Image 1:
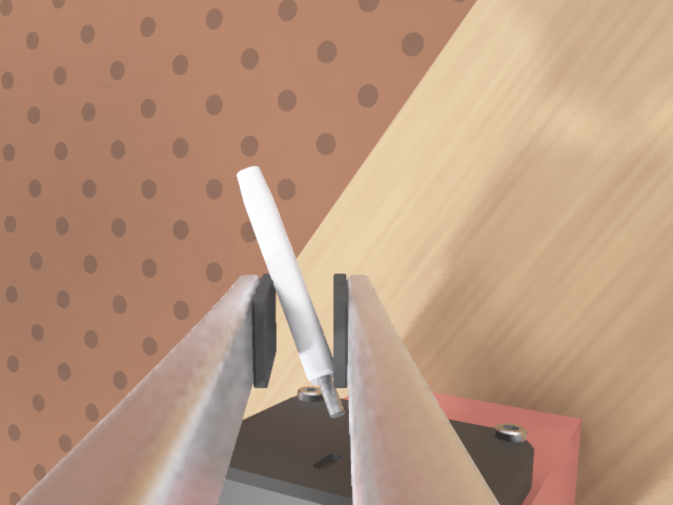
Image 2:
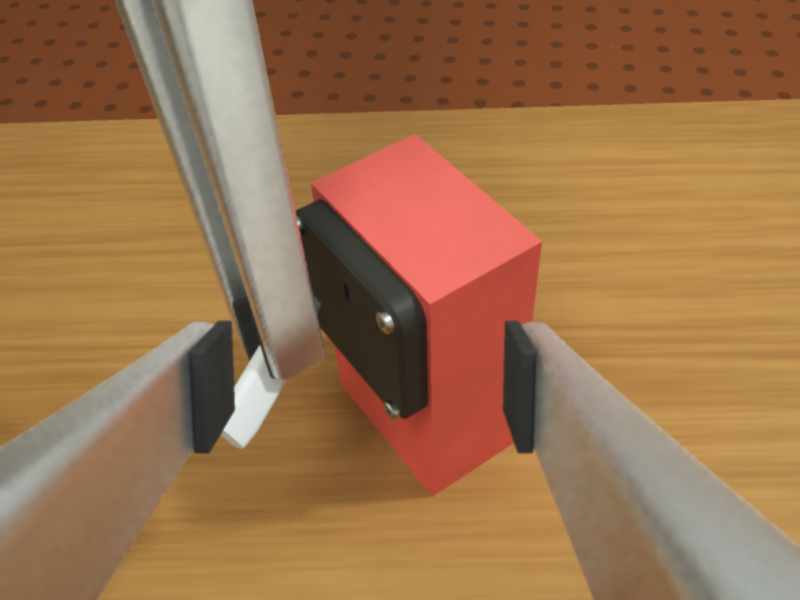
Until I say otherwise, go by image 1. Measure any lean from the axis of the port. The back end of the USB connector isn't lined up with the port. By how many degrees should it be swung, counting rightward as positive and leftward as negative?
+24°
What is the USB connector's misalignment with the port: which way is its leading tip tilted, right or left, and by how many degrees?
Right, 24 degrees
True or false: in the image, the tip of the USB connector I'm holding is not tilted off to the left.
True
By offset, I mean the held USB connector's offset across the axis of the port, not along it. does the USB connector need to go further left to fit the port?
yes
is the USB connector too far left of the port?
no
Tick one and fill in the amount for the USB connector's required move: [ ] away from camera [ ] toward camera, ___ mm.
Away from camera, 3.8 mm
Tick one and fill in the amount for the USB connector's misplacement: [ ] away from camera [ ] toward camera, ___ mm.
Toward camera, 3.8 mm
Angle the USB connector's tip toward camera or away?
away
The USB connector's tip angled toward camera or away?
toward
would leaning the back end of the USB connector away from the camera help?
no
